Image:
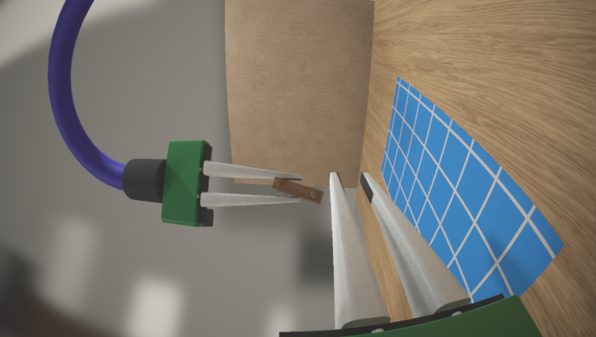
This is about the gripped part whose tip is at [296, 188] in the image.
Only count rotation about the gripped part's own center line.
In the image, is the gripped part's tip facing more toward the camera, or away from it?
Toward

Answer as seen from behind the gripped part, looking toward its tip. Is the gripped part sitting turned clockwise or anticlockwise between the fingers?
Anticlockwise
